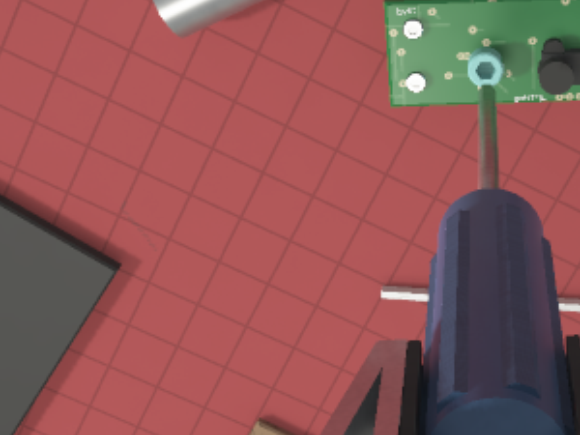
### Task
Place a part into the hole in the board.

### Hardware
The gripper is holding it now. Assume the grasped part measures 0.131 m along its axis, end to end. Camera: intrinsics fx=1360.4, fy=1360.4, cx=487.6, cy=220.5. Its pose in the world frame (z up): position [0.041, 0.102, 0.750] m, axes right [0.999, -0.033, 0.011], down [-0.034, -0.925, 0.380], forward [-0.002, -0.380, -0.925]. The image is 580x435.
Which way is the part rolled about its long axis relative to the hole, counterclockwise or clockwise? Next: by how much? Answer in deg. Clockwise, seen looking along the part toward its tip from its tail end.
Unclear from this view: somewhere between 25° clockwise and 4° counterclockwise. A closer look or another angle would help.

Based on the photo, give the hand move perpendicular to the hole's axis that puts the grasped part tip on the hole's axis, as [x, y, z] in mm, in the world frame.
[-0.1, 0.2, 0.0]

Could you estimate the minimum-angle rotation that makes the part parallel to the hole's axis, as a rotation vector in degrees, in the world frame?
[0, 0, 0]

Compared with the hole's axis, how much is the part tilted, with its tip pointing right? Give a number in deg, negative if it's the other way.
0

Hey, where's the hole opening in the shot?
(485, 70)

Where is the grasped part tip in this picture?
(486, 91)

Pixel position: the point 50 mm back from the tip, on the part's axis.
(489, 186)

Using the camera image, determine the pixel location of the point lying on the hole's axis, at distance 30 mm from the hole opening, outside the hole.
(487, 118)

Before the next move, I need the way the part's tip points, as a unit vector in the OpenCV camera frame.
[-0.01, -0.38, 0.93]

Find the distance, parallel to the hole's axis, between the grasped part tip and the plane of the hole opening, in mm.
13 mm

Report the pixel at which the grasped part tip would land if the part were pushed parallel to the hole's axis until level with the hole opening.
(486, 72)

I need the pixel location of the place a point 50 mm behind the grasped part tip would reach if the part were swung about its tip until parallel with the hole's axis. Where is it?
(490, 186)

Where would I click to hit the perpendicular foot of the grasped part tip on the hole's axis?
(486, 89)
